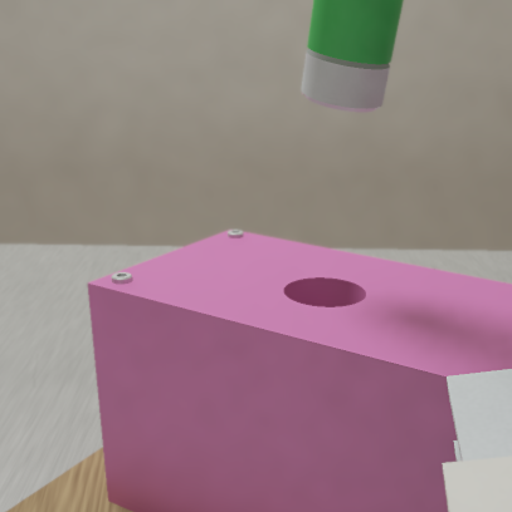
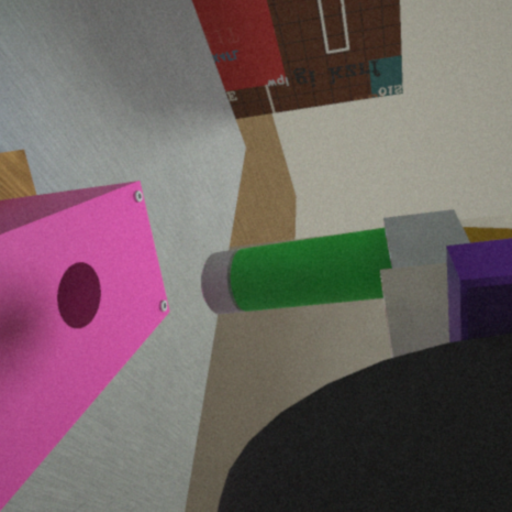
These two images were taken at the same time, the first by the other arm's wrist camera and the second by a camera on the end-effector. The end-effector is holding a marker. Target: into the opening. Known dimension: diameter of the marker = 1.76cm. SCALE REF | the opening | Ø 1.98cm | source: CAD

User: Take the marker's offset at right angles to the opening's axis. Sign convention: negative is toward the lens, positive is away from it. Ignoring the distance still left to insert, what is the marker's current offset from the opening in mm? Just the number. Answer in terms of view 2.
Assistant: -1.2
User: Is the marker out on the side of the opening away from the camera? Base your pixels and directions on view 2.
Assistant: No
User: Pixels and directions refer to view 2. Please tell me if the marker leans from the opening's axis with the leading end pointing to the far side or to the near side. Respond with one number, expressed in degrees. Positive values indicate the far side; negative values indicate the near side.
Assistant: 11
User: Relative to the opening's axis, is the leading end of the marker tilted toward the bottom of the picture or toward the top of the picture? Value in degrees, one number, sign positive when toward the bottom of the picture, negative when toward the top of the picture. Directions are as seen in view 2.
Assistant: 1
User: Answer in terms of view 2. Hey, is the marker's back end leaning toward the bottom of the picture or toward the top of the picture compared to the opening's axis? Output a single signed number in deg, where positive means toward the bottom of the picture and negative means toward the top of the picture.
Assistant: -1
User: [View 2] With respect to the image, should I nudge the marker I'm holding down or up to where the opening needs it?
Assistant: up
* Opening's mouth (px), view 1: (324, 291)
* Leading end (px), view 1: (341, 101)
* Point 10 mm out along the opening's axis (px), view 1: (326, 251)
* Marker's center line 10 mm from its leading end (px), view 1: (349, 52)
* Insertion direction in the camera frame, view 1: [-0.05, 0.93, 0.37]
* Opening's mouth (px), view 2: (80, 294)
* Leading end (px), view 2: (216, 283)
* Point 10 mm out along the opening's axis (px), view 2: (111, 291)
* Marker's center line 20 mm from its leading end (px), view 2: (279, 275)
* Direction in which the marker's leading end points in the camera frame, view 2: [-0.94, 0.18, 0.30]
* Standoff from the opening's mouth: 43.8 mm
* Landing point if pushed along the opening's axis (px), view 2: (77, 297)
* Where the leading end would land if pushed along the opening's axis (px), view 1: (331, 292)
